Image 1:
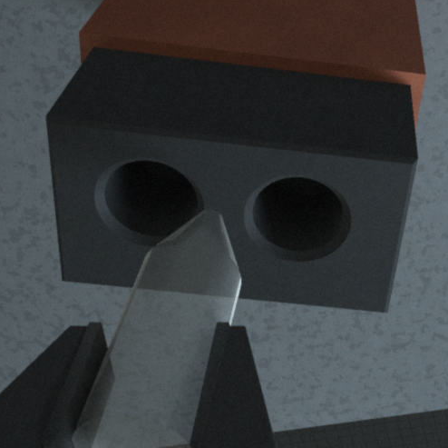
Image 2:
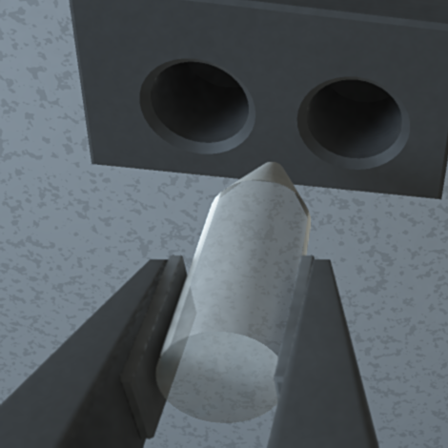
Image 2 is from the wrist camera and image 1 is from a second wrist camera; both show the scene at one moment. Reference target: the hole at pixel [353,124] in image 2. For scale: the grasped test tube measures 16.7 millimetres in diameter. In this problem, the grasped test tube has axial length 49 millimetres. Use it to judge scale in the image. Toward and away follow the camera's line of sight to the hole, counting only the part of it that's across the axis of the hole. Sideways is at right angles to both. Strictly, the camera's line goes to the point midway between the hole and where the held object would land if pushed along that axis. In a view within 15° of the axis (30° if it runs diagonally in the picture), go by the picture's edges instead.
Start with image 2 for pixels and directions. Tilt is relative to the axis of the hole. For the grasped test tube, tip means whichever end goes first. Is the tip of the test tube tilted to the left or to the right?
The tip is tilted to the left.

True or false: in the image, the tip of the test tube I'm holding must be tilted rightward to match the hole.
True

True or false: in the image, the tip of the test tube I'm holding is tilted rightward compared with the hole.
False

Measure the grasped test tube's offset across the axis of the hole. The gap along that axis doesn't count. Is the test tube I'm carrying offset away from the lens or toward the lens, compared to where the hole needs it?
It's offset away from the lens.

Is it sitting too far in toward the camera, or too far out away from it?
Too far out away from it

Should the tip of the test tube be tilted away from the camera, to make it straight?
No

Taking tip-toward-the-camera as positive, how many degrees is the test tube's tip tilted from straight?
-5 degrees

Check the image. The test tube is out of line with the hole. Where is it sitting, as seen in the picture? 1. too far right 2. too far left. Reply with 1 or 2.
2

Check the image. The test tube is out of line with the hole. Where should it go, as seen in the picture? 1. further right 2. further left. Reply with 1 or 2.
1
